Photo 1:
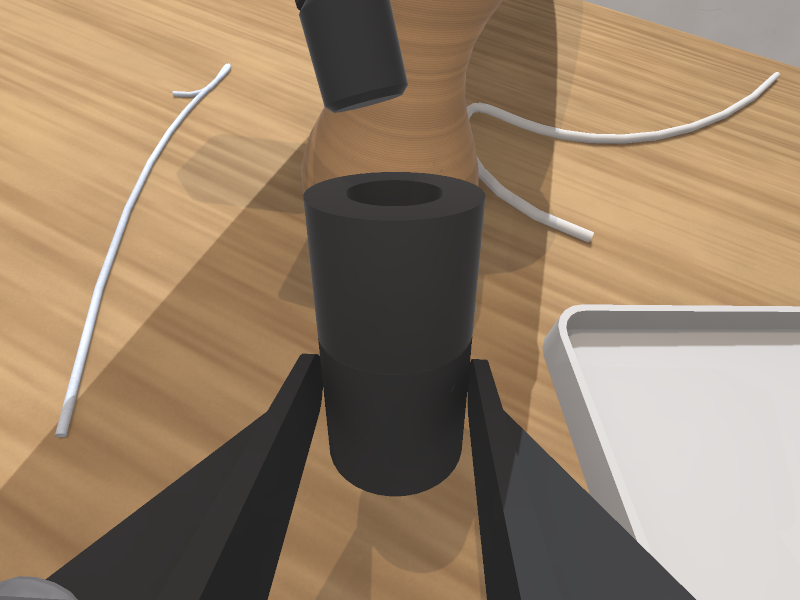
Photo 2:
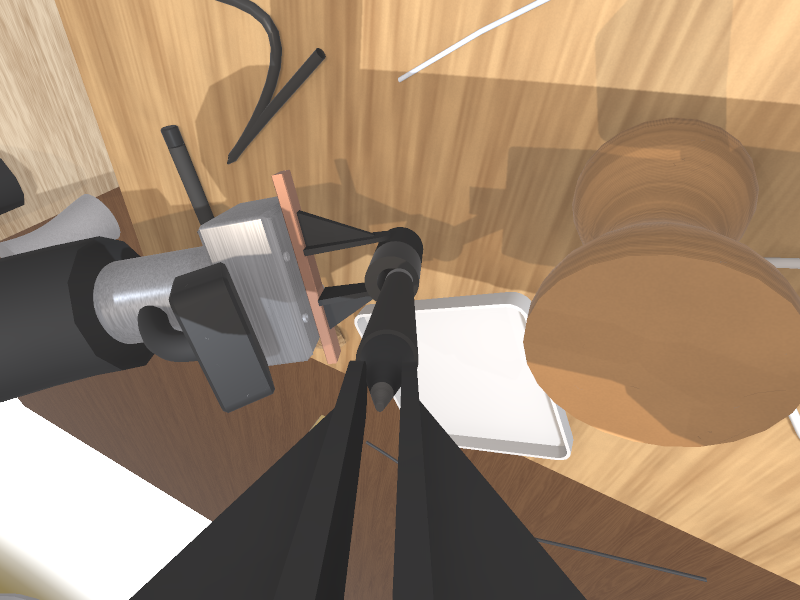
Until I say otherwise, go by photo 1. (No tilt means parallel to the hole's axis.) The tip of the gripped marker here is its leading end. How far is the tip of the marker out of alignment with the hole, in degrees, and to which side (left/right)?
13 degrees, right
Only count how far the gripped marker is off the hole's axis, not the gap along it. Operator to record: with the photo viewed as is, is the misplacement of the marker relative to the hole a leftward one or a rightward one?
Leftward
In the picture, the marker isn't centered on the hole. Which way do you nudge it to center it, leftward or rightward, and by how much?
Rightward, 3.5 mm
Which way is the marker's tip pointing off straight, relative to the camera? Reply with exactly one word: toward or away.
toward
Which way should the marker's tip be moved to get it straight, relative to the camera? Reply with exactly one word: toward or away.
away
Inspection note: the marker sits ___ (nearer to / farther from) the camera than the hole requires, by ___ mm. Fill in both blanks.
Farther from, 5.7 mm
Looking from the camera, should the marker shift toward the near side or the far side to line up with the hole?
Near side
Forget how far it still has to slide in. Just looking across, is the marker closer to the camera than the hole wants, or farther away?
farther away
